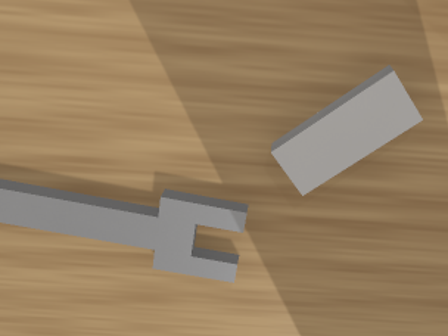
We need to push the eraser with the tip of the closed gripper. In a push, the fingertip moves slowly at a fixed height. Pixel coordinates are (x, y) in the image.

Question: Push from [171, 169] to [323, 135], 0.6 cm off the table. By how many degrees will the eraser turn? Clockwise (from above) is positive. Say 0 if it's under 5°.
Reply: 0
